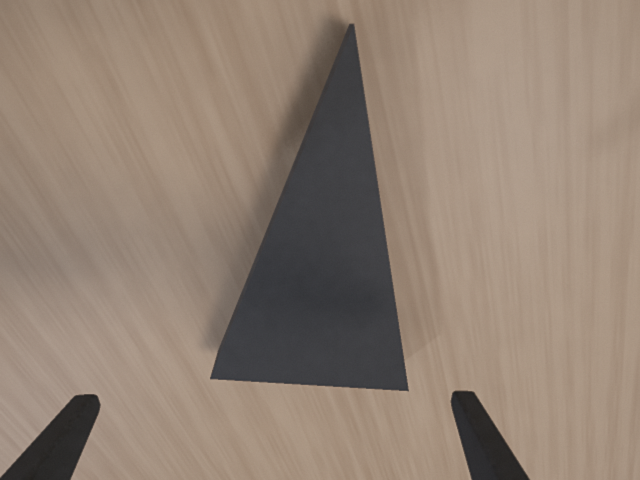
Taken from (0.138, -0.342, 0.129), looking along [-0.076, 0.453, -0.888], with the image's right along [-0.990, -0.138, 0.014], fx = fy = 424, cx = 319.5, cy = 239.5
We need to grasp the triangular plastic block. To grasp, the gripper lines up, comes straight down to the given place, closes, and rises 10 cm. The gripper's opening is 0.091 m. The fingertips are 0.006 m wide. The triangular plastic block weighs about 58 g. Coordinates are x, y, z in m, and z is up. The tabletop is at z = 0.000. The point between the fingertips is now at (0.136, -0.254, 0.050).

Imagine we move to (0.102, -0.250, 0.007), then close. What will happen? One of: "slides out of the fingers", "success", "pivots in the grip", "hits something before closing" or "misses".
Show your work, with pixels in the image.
Open fingertips: (252, 321) and (505, 319)
Their height above the table: 0.007 m
Way in: a finger hits the triangular plastic block at (236, 330).
Answer: hits something before closing

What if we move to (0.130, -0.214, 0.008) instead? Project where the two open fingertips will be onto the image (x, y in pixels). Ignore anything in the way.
(174, 389) and (407, 387)

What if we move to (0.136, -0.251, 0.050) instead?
(100, 408) and (448, 404)

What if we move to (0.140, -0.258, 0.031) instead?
(114, 339) and (424, 337)

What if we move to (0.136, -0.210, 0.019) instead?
(148, 418) and (394, 415)

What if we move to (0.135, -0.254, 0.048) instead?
(108, 394) and (453, 391)
